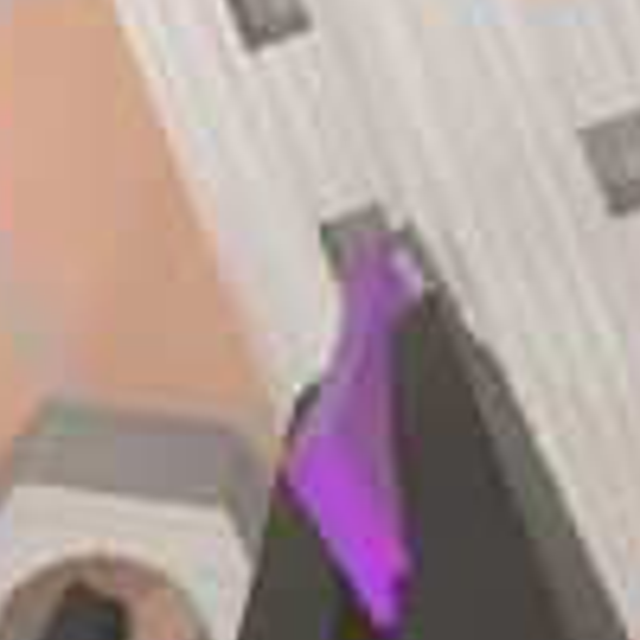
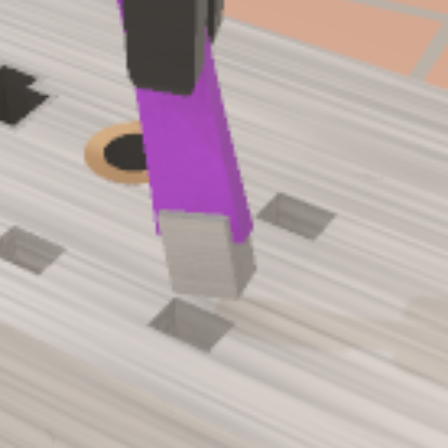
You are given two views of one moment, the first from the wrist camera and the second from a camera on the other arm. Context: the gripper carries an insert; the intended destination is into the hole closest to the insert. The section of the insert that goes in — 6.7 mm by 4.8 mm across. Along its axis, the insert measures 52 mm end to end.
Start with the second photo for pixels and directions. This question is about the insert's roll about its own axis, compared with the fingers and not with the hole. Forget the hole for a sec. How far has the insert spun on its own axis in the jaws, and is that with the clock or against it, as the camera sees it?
8 degrees with the clock
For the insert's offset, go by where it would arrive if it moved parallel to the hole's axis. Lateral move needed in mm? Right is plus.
-2.3 mm
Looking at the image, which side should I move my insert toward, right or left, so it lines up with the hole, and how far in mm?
Left, 2.3 mm
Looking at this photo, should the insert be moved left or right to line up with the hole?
It should be moved left.
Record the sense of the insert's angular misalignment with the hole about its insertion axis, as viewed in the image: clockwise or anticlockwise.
anticlockwise
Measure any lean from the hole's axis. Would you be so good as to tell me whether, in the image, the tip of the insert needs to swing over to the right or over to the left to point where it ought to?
It needs to swing 9° over to the left.
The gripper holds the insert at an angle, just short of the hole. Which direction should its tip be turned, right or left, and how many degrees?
Left, 9 degrees
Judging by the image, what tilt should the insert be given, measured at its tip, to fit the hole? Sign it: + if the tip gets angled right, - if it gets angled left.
-9°
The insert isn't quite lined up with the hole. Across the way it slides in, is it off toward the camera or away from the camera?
away
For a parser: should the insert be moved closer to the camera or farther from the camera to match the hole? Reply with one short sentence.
It should be moved closer to the camera.
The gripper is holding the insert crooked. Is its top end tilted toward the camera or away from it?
away
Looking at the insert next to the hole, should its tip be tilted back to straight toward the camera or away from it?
Its tip should be tilted back away from the camera.
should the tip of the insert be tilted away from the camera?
yes
